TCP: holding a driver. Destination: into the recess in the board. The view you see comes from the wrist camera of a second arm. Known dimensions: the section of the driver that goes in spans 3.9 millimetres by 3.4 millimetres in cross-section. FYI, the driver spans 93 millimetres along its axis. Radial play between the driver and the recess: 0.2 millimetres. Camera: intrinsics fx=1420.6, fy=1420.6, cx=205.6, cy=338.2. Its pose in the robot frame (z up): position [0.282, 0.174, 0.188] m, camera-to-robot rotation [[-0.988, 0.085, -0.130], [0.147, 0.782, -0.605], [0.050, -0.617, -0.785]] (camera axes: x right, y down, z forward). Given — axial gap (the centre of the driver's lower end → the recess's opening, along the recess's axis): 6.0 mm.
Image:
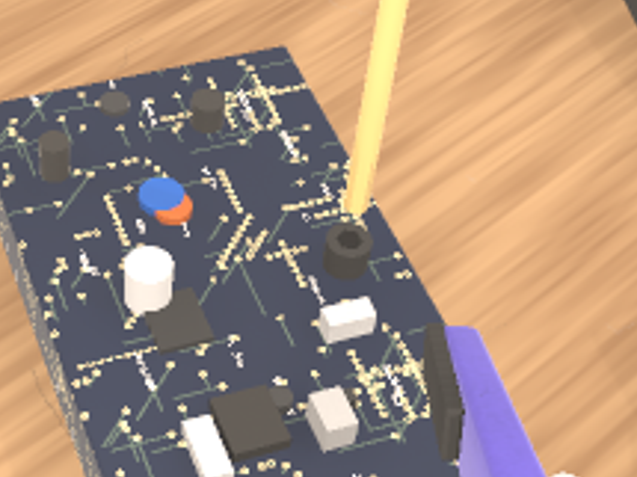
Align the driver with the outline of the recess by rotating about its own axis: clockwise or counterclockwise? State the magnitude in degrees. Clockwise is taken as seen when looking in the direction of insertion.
Hard to tell from this view: probably between 12° clockwise and 27° counterclockwise. I'd look again from closer, or from another side.
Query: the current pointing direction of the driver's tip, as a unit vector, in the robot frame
[0.05, 0.14, -0.99]
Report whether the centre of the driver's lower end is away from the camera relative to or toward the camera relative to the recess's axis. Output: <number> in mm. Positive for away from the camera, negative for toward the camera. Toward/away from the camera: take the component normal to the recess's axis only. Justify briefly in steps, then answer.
Tip at (355, 208), recess at (349, 239)
Gap along the axis ≈ 6.0 mm
Pushed straight in, it lands at (350, 234)
Its miss has a component of 5.7 px away from the camera
Scale that way ≈ 4.59 px/mm
Offset = 5.7 / 4.59 = 1.2 mm
=> 1.2
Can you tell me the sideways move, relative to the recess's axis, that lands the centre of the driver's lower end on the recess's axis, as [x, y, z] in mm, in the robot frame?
[0.4, 1.2, 0.0]
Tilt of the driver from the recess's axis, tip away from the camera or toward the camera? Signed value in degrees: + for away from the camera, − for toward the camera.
-8
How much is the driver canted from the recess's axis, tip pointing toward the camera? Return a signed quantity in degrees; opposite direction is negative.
8
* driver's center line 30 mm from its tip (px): (386, 42)
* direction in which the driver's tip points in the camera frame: [-0.07, 0.72, 0.69]
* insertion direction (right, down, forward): [-0.05, 0.62, 0.79]
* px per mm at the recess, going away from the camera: 4.6
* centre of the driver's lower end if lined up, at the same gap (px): (354, 214)
